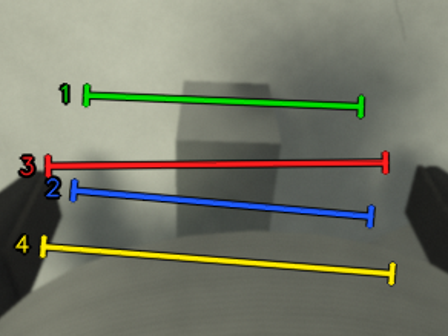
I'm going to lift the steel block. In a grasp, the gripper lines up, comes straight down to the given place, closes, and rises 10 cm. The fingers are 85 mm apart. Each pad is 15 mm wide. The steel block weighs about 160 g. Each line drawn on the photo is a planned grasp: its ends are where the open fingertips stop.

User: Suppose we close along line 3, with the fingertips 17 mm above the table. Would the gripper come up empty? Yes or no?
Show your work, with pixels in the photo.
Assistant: Open fingertips: [48, 166] and [385, 162]
Way in: clear.
The fingers overlap it by 11 mm from their tips.
Width at the pads: 22 mm
Once gripped, the pads press on it head-on.
Weight: about 160 g
Center of mass: [224, 162], 1 mm horizontally from the middle of where it's gripped
The pads can hold that.
Answer: No
